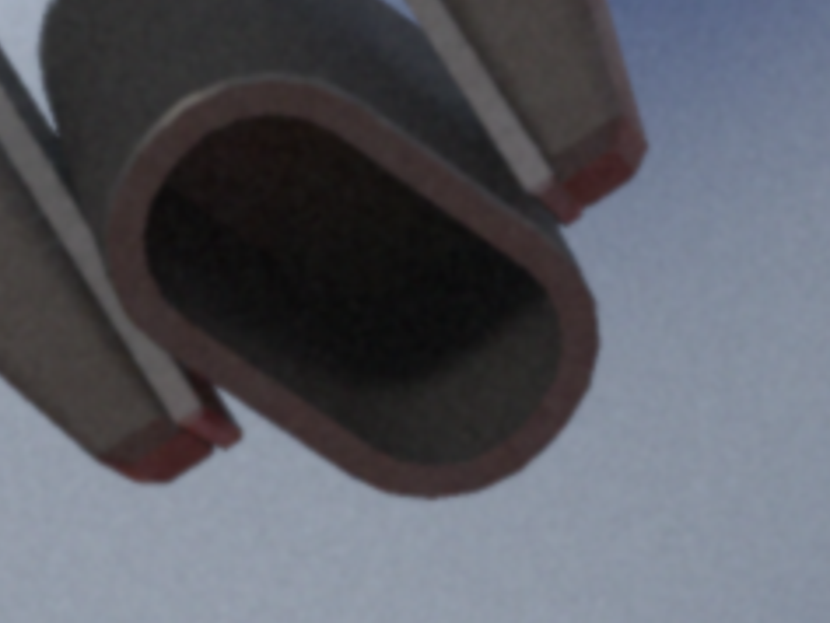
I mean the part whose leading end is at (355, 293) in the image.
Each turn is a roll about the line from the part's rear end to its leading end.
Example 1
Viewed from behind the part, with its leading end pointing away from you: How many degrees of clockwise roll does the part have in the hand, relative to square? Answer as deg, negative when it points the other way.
18.5
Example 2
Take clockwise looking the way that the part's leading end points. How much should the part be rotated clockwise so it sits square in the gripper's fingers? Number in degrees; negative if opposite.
-18.5
